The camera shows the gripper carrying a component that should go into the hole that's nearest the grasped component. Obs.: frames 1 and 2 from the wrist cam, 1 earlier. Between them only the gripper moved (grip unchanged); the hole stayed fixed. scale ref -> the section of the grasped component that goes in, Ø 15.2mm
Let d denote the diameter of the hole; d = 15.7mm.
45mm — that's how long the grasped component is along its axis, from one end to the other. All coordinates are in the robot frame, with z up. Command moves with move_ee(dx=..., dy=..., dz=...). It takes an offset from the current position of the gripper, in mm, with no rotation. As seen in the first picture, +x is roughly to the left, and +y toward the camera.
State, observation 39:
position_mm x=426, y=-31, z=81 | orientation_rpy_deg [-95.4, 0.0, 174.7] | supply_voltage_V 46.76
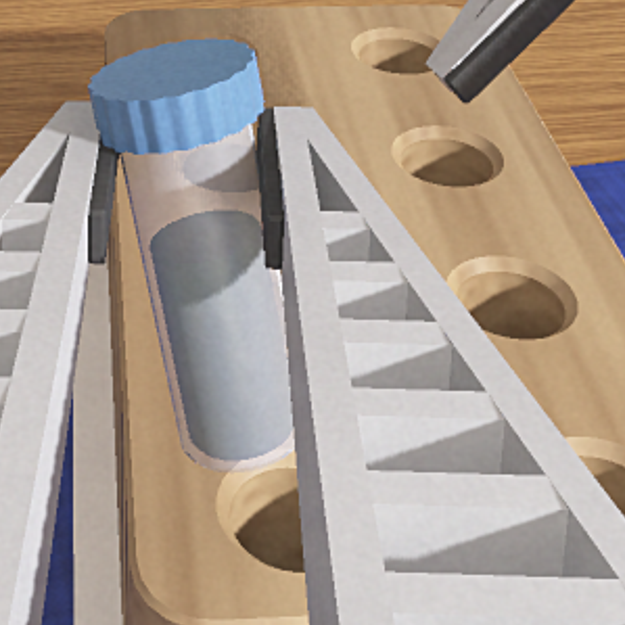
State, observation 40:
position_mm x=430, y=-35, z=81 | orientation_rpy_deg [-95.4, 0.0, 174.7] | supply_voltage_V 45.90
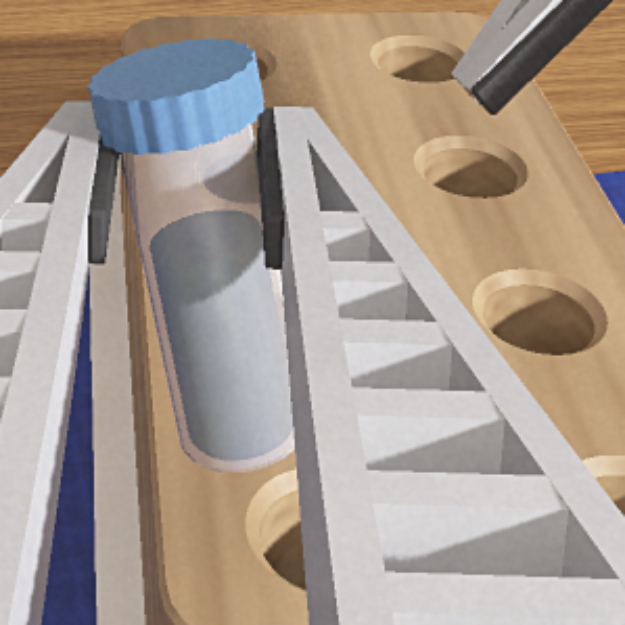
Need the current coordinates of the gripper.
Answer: x=430, y=-35, z=81
